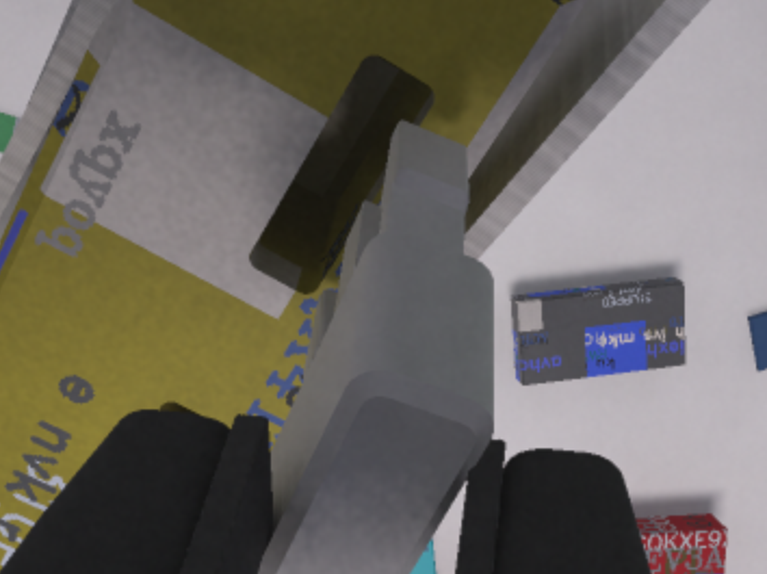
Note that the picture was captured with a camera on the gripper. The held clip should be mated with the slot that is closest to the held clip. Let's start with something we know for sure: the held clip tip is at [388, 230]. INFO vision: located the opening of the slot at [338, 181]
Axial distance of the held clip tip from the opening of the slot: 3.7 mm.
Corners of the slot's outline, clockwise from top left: [369, 48], [440, 92], [311, 299], [244, 262]
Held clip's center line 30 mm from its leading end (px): [359, 482]
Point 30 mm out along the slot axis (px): [286, 373]
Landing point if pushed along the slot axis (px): [392, 211]
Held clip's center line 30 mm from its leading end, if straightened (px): [351, 442]
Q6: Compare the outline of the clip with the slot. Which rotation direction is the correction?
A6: Clockwise
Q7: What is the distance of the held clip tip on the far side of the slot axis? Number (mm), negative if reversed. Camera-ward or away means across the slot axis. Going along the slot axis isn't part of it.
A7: 1.5
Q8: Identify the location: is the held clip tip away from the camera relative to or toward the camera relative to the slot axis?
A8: Away
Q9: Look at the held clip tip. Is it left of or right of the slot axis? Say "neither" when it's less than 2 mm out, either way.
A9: Right
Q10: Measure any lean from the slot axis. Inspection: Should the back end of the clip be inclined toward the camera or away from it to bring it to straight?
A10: The back end should be inclined 6° toward the camera.
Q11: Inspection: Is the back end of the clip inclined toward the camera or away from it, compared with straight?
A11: The back end is inclined 6° away from the camera.
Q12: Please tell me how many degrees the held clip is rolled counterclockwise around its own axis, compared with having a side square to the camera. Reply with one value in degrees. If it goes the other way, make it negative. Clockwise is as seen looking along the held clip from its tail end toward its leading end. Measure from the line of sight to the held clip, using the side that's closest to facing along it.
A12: -16
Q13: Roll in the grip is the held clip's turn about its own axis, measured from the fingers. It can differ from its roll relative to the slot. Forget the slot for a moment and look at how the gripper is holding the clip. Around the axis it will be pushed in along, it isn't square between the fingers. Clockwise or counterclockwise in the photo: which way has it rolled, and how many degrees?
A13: clockwise, 21 degrees
